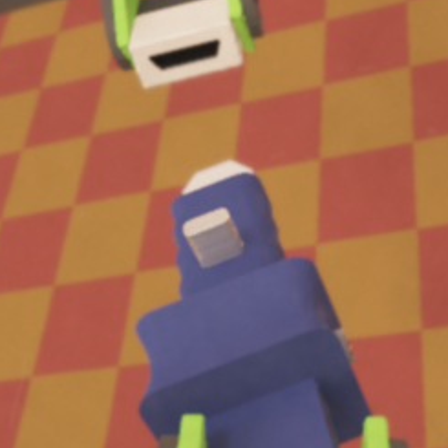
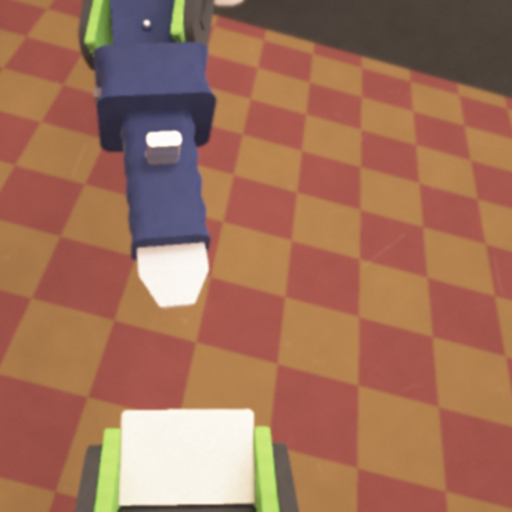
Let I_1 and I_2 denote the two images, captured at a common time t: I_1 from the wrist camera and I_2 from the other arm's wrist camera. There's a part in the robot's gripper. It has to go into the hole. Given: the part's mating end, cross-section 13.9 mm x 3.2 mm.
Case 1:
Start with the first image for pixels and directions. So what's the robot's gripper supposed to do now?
Swing the part's back end 6 degrees to the left and 2 degrees away from the viewer, pivoting on its leading end. Turn it 4 degrees clockwise, as seen from its back end. Shift the part 6.4 mm to the left and 11.4 mm toward the viewer. Then guide it straight in.
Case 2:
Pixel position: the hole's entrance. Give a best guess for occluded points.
[186, 56]
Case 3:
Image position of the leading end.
[214, 170]
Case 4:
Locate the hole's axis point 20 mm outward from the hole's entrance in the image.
[182, 108]
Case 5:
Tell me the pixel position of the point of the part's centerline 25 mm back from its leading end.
[231, 256]
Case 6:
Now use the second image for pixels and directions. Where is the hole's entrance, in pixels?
[187, 414]
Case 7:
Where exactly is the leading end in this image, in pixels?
[176, 305]
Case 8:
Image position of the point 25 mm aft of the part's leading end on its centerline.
[164, 194]
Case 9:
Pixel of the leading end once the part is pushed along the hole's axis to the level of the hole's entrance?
[175, 426]
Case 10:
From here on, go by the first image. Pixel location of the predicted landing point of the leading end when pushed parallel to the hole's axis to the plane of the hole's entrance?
[215, 106]
